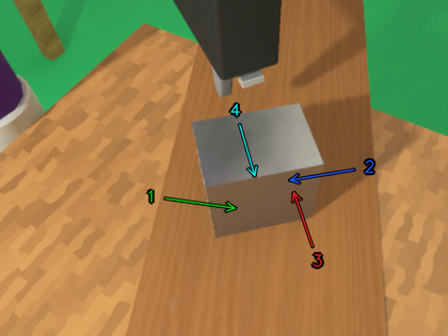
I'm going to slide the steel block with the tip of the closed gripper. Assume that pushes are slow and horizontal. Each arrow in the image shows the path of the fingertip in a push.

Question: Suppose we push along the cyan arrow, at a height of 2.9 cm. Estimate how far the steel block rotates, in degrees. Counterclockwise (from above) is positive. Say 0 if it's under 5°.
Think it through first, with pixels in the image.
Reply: The push goes from (239, 124) to (254, 175).
In the image, it goes mostly down.
The center of mass is at (255, 173). Projected to the push's height, it's at (255, 180).
The push's line passes through the center of mass.
Pushing down, through the center of mass, slides it with almost no turn.
Answer: 0
